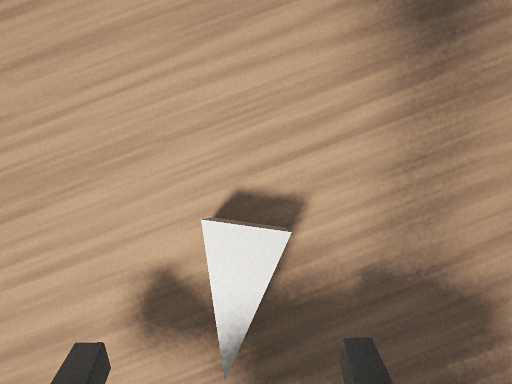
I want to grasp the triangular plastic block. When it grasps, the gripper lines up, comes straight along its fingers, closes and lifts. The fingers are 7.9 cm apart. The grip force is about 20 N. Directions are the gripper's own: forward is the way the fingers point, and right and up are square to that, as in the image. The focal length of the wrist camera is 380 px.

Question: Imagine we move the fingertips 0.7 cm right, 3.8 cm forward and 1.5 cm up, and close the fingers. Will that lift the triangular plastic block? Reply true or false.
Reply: true
